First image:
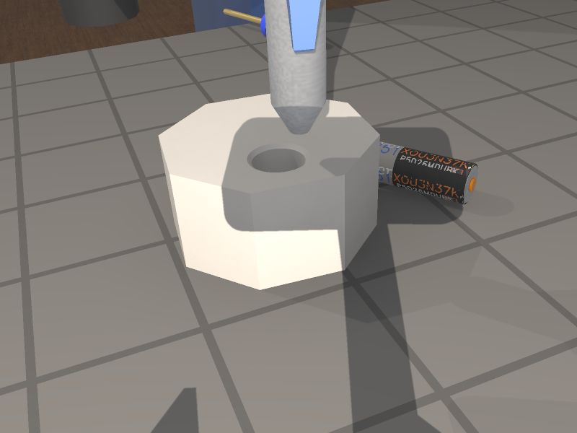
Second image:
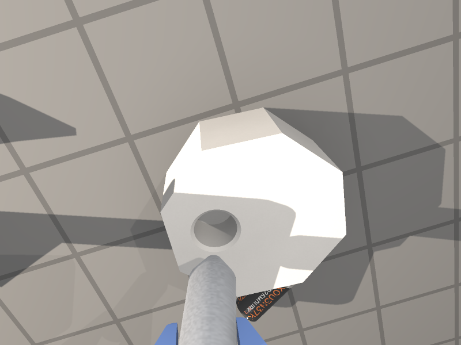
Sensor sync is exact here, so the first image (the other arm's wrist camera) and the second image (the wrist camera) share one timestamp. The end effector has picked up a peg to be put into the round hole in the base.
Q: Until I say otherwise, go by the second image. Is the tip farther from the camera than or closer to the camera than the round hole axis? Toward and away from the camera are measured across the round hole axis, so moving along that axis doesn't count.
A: Farther

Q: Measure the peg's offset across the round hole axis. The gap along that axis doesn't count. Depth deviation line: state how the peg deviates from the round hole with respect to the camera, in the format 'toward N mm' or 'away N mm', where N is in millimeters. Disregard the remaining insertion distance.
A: away 7.9 mm

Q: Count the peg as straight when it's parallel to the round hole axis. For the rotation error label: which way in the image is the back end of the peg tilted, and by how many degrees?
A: Left, 6°

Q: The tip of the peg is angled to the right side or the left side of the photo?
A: It is angled to the right side.
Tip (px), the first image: [299, 129]
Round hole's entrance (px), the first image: [278, 157]
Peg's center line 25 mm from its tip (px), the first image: [297, 63]
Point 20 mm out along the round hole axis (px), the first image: [274, 106]
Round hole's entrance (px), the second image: [215, 231]
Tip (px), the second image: [213, 261]
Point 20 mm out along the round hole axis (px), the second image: [219, 259]
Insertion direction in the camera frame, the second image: [-0.10, -0.42, 0.90]
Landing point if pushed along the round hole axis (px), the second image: [212, 246]
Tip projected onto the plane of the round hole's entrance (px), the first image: [300, 157]
